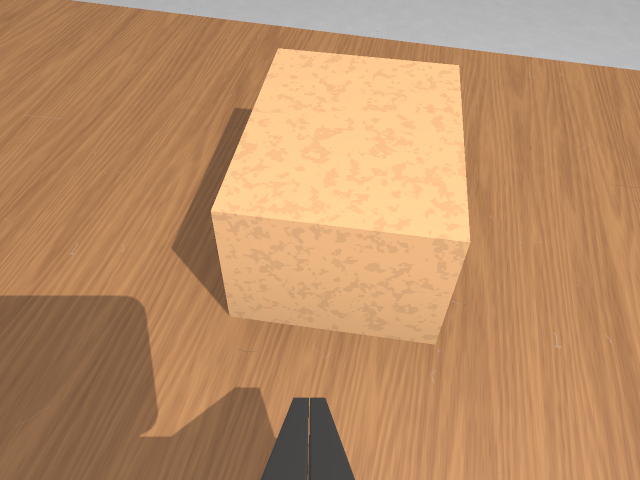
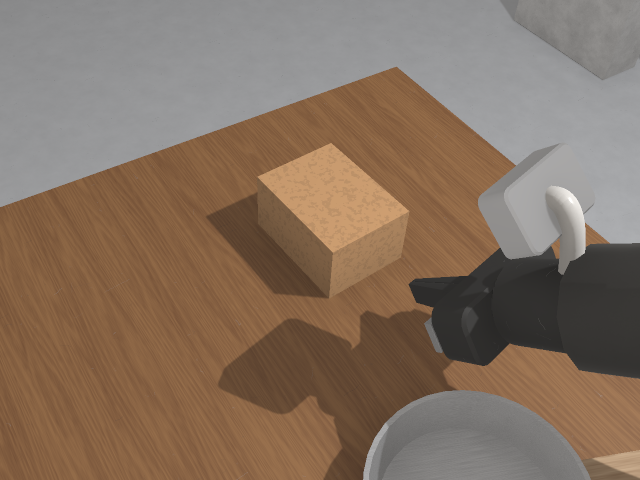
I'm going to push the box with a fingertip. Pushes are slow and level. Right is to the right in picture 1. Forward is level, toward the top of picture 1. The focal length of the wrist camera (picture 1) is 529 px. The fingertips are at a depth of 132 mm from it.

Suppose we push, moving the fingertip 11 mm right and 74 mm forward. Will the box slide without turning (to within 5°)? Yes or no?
Yes

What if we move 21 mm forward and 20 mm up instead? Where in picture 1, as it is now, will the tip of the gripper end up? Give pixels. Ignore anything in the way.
(310, 308)

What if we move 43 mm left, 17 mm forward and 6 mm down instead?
(154, 376)

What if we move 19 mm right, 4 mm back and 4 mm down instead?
(385, 446)

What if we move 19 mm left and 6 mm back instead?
(231, 449)

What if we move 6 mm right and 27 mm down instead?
(328, 466)

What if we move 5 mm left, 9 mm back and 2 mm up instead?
(289, 458)
